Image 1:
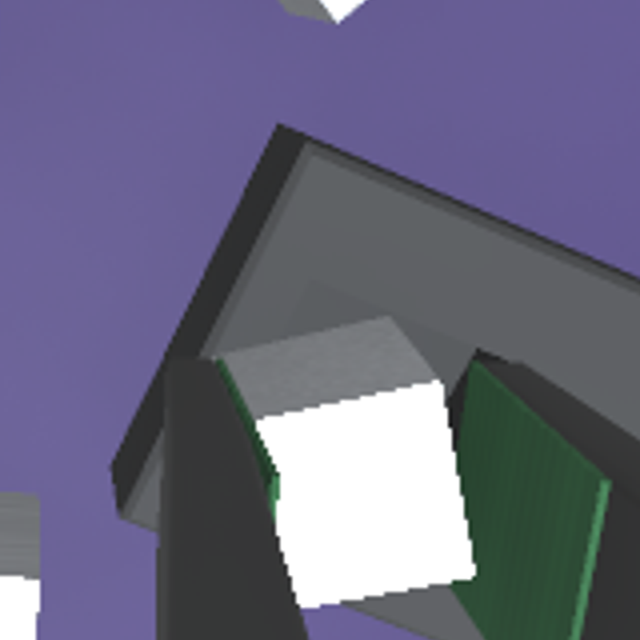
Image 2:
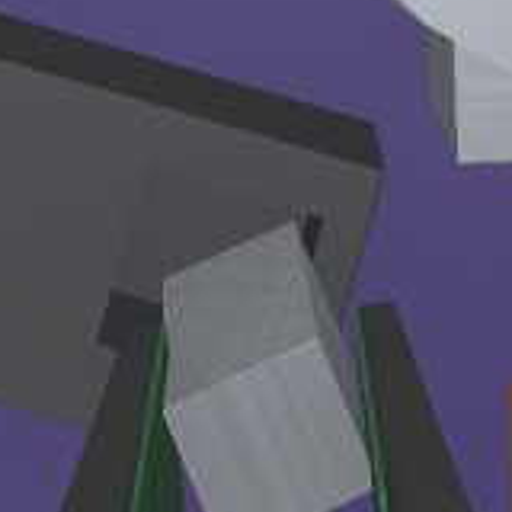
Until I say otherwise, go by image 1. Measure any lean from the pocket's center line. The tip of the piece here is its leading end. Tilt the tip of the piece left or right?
Left

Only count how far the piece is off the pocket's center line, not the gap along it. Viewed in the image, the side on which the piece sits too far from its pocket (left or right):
Left

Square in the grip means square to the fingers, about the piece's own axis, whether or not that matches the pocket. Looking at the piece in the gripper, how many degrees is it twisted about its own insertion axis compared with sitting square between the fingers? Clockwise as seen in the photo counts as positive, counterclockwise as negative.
-16°

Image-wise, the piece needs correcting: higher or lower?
Lower

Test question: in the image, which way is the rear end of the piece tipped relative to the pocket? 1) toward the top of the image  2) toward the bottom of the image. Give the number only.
1

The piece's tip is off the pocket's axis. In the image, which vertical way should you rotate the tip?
Up
